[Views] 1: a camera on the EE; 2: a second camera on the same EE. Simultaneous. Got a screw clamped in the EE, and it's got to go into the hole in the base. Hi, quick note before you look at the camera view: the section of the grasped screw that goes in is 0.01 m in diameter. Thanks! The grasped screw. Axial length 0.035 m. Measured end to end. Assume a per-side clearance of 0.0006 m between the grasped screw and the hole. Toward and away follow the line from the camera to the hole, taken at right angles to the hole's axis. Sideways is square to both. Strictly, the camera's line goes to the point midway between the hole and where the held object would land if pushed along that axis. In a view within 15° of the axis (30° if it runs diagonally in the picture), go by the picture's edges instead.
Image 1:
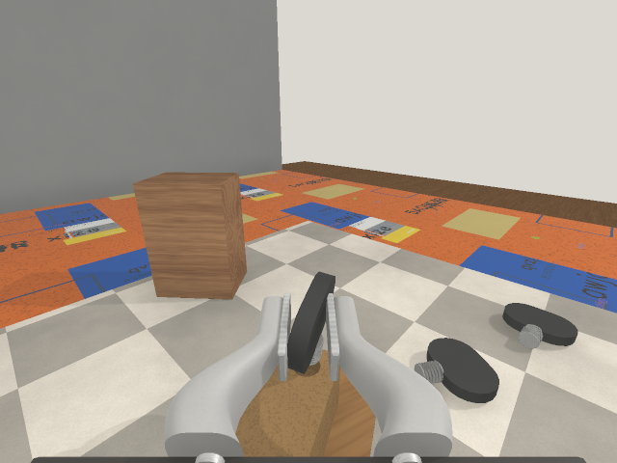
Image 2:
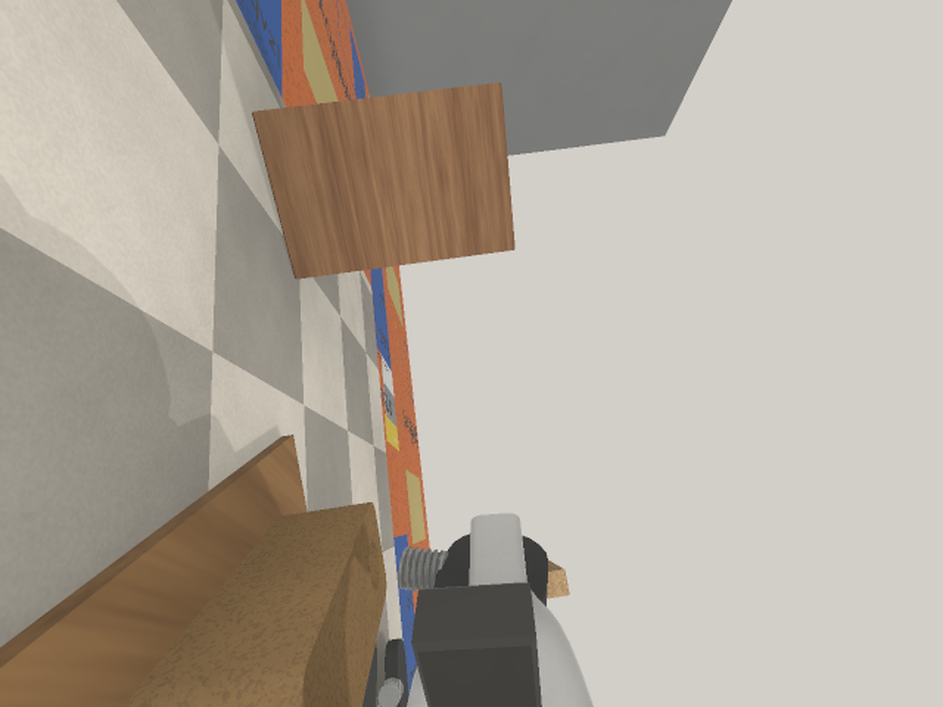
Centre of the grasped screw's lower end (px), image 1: [308, 353]
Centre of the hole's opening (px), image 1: [306, 365]
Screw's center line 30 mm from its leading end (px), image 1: [314, 304]
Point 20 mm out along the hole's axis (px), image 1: [306, 324]
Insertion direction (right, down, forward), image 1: [0.00, 0.93, 0.36]
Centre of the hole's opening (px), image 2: [374, 564]
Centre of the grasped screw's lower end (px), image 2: [404, 567]
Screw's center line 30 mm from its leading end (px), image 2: [527, 583]
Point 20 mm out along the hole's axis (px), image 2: [455, 551]
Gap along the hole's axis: 7 mm
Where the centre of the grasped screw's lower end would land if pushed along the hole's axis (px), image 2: [374, 572]
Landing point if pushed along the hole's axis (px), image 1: [308, 368]
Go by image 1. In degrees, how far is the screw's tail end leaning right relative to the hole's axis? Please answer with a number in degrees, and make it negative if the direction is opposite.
3
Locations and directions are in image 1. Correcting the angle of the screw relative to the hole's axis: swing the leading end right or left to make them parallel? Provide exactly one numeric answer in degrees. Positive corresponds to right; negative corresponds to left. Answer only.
3
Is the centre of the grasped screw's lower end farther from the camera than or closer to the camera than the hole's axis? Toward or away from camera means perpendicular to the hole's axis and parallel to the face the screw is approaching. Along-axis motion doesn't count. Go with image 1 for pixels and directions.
Closer
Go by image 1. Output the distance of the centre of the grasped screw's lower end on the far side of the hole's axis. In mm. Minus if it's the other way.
-1
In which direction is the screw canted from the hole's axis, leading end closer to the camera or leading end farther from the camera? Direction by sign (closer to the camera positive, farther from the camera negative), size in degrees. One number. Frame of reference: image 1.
-16
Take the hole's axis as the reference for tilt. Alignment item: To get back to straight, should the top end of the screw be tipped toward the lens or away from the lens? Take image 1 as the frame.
The top end should be tipped 16° away from the lens.
